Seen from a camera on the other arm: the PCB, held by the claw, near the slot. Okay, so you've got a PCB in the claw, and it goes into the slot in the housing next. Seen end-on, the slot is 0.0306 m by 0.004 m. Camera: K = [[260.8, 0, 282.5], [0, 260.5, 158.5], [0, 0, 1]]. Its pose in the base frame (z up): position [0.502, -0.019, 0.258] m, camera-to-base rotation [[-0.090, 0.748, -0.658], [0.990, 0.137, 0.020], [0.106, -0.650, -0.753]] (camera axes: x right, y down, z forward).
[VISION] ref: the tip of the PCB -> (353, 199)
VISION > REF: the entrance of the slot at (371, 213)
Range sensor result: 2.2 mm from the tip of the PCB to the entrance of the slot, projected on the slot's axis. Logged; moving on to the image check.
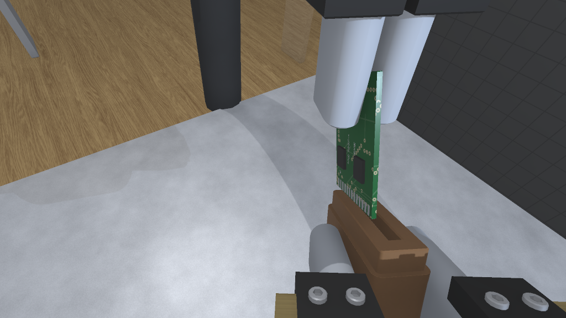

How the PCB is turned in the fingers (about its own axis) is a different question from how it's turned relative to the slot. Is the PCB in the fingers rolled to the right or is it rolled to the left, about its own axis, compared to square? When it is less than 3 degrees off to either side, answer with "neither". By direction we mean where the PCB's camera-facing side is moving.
neither
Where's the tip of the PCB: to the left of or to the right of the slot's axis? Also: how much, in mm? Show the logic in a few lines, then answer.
Leading end at (353, 199), slot at (371, 213)
Gap along the axis ≈ 2.2 mm
Pushed straight in, it lands at (353, 205)
Its miss has a component of 19.3 px to the left
Scale that way ≈ 2.99 px/mm
Offset = 19.3 / 2.99 = 6.5 mm
=> 6.5 mm left
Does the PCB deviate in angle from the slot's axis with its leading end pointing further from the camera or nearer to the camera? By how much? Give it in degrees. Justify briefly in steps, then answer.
If it were straight, the PCB would be seen about 66° from end-on
It's seen about 64° from end-on
Its back end leans 66 - 64 = 2° nearer to the camera, so its leading end points further from the camera
=> 2 degrees further
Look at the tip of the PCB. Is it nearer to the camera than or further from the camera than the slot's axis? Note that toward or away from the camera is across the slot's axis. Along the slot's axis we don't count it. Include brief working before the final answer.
Leading end at (353, 199), slot at (371, 213)
Gap along the axis ≈ 2.2 mm
Pushed straight in, it lands at (353, 205)
Its miss has a component of 4.7 px further from the camera
Scale that way ≈ 1.25 px/mm
Offset = 4.7 / 1.25 = 3.8 mm
=> further
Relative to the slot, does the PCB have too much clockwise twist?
No.
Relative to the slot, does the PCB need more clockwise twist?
Yes.
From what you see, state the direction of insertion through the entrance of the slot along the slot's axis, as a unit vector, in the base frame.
[0.53, 0.11, -0.84]
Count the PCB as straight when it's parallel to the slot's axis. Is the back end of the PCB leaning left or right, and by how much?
Left, 5°
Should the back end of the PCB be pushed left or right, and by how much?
Right, 5°
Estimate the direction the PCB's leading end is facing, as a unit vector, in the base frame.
[0.51, 0.20, -0.84]
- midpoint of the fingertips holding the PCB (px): (352, 109)
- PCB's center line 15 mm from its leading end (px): (354, 160)
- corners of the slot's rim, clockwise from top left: (349, 194), (359, 194), (402, 238), (389, 239)
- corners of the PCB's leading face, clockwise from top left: (336, 185), (340, 184), (376, 218), (371, 219)
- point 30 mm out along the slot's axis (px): (383, 126)
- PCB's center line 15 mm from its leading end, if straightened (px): (358, 159)
